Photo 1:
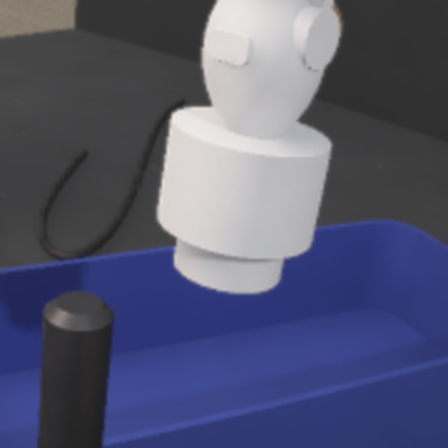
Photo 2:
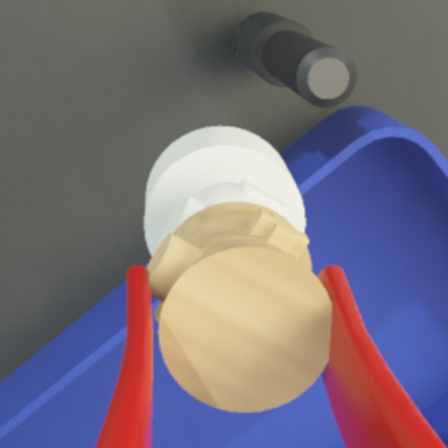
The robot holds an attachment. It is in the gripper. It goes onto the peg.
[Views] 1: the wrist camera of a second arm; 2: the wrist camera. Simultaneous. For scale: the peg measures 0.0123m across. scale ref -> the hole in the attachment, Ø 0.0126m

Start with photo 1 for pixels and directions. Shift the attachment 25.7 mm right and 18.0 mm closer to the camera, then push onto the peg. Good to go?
Not yet. That move goes the wrong way. Swing the attachment's rear end 3° left, pivoting on its leading end. Move the attachment 25.7 mm left and 18.0 mm closer to the camera. Then guide it straight on.

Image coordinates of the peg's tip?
(79, 302)

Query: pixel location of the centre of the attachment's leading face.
(226, 269)

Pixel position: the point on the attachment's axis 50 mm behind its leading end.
(271, 6)

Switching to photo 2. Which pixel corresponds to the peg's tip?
(328, 78)

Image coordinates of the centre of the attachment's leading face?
(217, 188)

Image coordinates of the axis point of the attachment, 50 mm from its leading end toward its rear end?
(232, 262)

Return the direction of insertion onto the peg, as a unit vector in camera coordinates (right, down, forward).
[-0.04, -0.26, 0.97]

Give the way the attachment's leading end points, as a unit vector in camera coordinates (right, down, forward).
[0.01, -0.29, 0.96]

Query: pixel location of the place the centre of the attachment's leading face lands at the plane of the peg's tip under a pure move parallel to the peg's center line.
(216, 187)

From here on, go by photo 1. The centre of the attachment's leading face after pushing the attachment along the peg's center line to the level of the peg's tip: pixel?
(226, 272)

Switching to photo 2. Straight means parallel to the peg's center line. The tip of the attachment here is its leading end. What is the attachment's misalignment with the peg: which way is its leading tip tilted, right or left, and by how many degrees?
Right, 2 degrees
